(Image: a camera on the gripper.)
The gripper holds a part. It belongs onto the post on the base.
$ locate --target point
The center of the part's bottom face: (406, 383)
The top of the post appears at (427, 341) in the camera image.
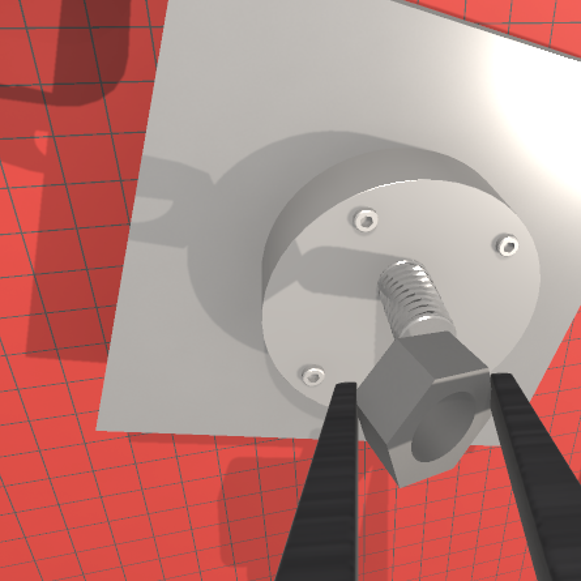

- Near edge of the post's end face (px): (420, 320)
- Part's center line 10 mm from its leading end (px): (434, 414)
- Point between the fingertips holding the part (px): (423, 390)
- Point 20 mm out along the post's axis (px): (453, 405)
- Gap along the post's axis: 13 mm
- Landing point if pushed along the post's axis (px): (393, 341)
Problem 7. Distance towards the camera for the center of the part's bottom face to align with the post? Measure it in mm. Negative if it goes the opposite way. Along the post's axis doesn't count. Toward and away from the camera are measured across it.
-4
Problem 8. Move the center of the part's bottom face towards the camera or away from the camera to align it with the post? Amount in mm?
Away, 4 mm
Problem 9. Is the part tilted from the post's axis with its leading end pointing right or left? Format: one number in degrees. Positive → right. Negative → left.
-20
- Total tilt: 21 degrees
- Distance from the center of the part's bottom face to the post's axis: 9 mm
